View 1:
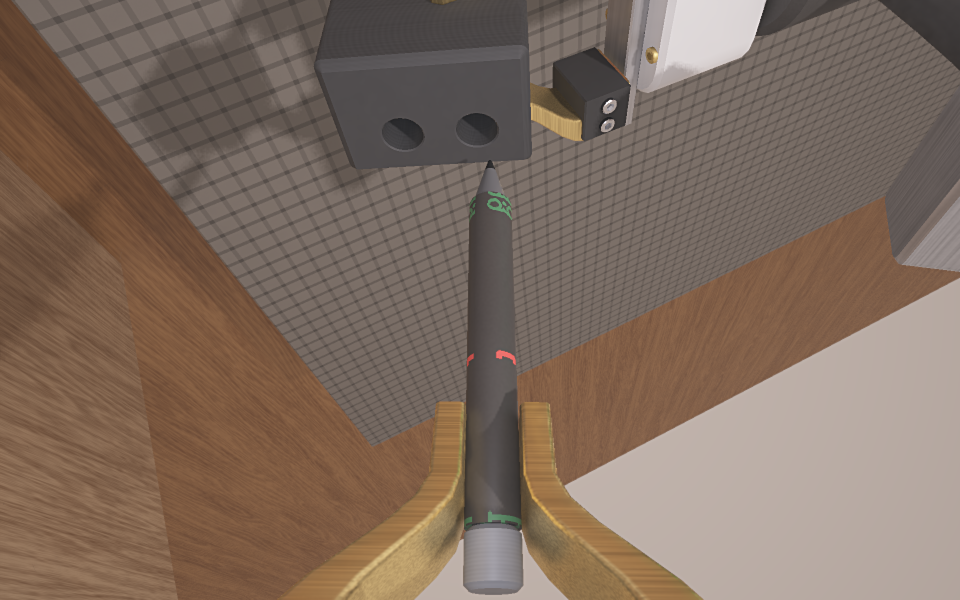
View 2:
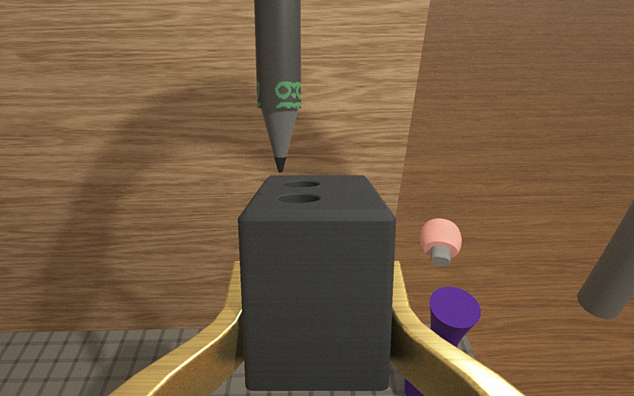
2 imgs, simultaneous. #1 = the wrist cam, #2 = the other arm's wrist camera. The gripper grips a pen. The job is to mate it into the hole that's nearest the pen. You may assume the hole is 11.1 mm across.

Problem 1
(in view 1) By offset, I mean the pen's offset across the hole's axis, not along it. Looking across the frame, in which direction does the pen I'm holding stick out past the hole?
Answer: To the right.

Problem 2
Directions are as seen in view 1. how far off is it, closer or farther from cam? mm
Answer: farther, 4.0 mm

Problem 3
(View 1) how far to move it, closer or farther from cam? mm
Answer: closer, 4.0 mm

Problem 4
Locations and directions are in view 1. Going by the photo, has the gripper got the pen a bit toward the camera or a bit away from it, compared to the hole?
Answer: A bit away from the camera, 4.0 mm.
